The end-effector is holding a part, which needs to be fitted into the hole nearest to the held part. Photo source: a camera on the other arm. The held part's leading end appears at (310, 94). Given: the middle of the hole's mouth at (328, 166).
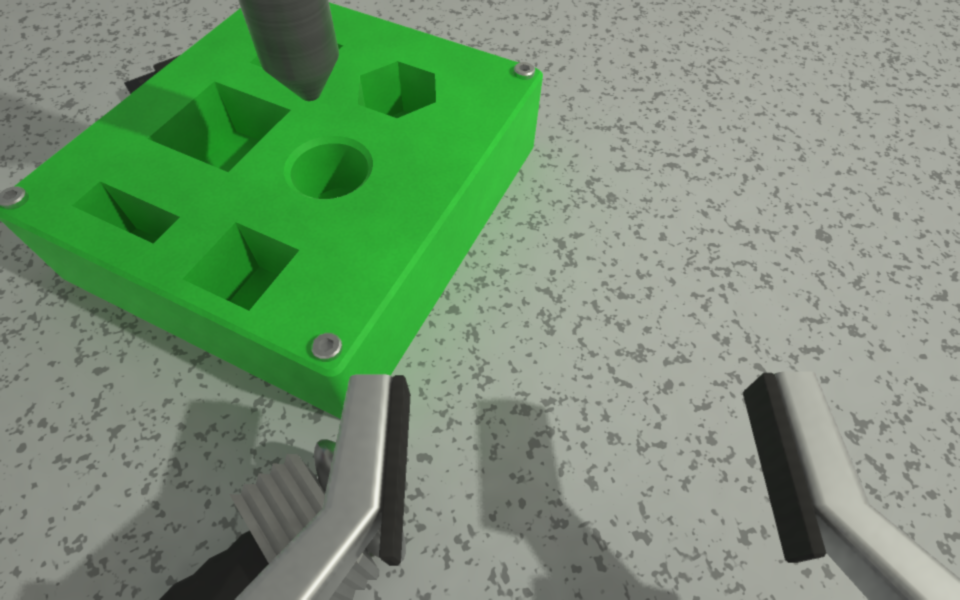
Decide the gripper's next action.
It's lined up and straight, so guide it straight in.

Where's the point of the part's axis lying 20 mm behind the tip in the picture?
(288, 15)

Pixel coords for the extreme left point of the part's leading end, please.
(300, 96)

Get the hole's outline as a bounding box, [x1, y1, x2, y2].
[289, 139, 367, 195]

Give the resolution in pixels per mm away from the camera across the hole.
2.6

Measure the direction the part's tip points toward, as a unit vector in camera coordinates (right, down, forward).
[-0.02, 0.53, 0.85]

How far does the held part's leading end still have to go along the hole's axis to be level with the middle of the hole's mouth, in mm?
23.7 mm

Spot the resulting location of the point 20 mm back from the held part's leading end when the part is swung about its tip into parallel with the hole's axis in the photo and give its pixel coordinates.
(288, 15)

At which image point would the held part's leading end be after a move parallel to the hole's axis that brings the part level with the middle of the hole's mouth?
(330, 166)
